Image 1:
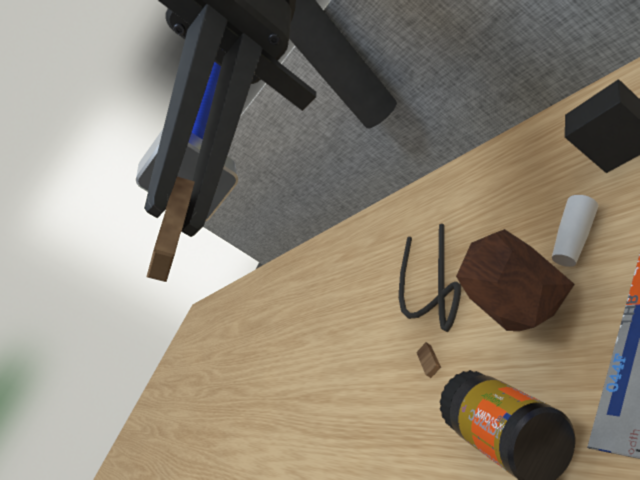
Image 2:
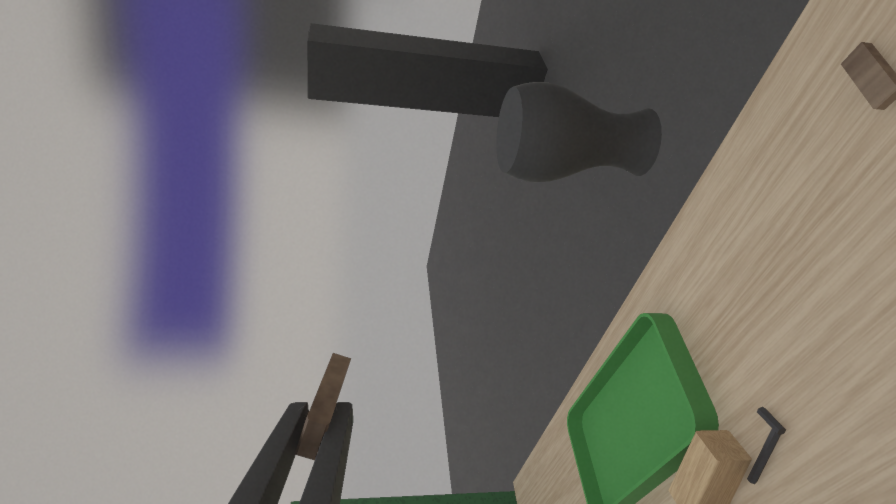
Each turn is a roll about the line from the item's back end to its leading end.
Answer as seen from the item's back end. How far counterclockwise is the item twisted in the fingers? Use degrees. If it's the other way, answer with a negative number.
-20
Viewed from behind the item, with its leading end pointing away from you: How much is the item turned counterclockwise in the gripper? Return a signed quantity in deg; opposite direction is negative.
-20
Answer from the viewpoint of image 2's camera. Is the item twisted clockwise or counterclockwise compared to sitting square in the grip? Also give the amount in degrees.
20° clockwise
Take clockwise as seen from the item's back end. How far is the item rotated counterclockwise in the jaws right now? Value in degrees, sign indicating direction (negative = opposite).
-20
